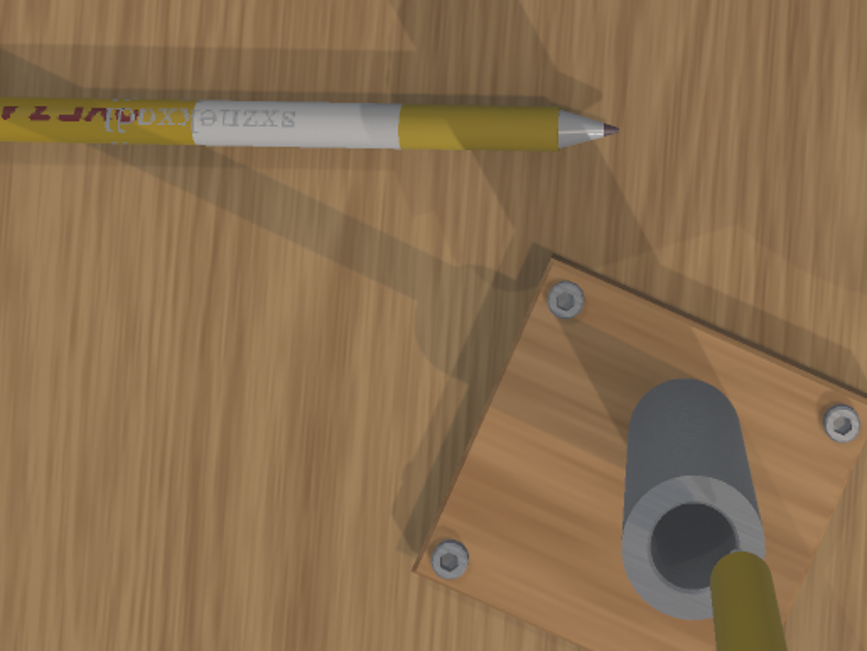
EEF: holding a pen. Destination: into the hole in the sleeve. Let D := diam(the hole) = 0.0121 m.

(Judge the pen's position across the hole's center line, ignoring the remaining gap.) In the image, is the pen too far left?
No
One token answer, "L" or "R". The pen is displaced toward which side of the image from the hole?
R
